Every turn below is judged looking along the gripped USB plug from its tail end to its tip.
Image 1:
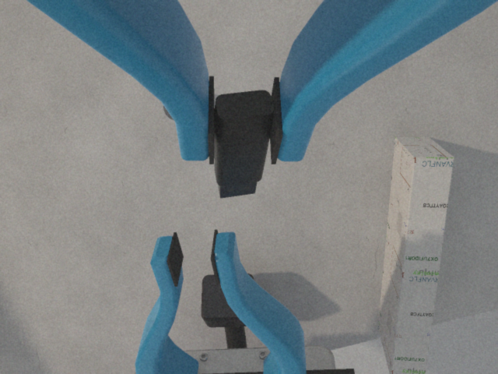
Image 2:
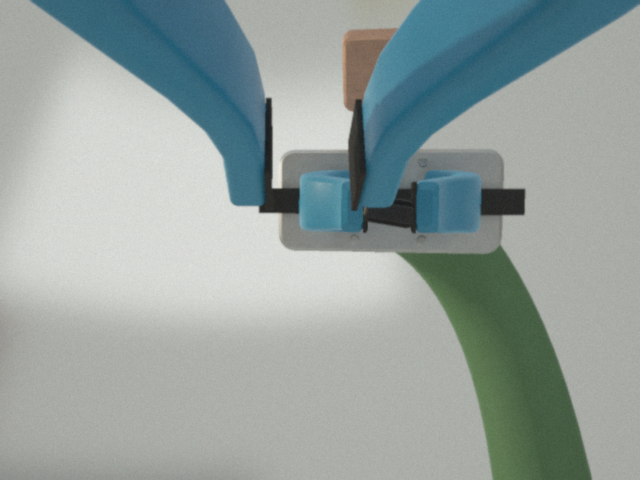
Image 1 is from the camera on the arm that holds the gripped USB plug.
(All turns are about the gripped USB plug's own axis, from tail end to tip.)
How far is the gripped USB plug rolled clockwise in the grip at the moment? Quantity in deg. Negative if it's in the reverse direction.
-9

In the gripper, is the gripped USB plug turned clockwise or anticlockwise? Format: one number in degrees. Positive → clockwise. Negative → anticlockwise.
-9
